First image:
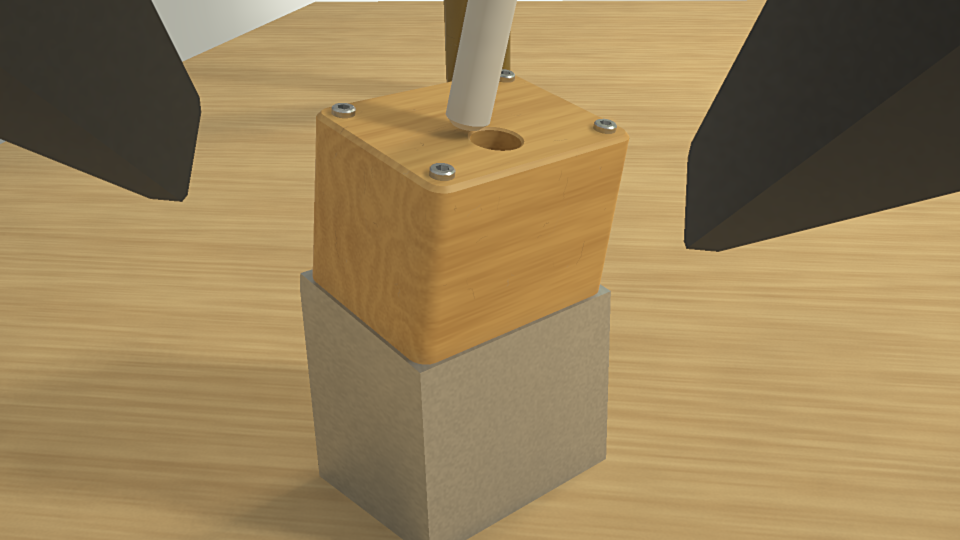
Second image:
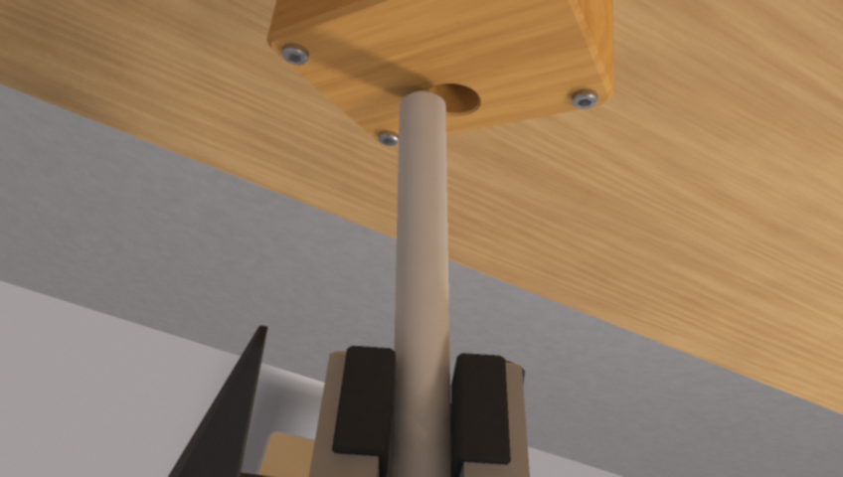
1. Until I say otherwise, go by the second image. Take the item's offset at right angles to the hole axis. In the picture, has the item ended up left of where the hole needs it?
Yes
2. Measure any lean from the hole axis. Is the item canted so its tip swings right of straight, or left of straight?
Left
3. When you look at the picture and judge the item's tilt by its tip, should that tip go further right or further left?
The tip should go further right.
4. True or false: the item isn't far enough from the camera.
True
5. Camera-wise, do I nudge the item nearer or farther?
farther
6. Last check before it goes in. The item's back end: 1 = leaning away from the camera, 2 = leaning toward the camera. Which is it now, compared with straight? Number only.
2
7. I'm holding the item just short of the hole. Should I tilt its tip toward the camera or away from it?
Toward the camera.
